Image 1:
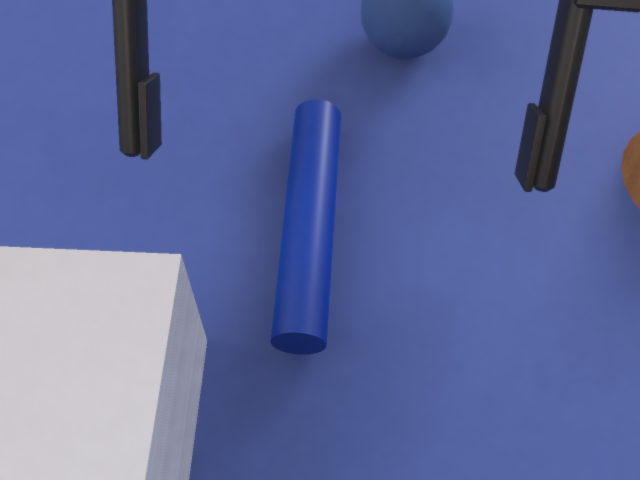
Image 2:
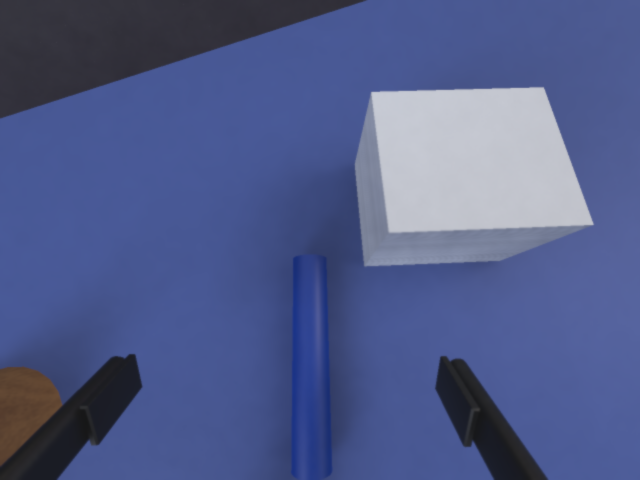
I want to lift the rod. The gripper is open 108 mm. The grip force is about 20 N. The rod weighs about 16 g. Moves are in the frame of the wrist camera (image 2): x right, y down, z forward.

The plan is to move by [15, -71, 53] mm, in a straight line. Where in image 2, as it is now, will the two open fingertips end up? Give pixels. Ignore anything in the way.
[229, 196] and [425, 199]

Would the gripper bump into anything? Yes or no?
Yes
